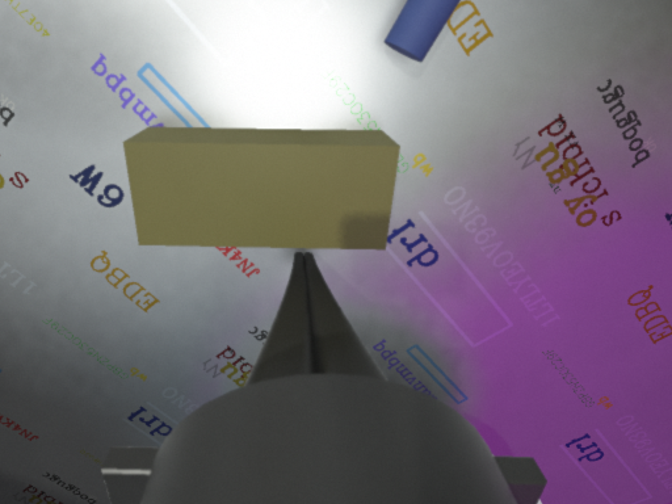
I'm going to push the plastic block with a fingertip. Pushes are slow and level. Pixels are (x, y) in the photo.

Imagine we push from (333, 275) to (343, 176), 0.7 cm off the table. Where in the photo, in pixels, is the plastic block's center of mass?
(263, 186)

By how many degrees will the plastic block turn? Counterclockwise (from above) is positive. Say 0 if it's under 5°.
32
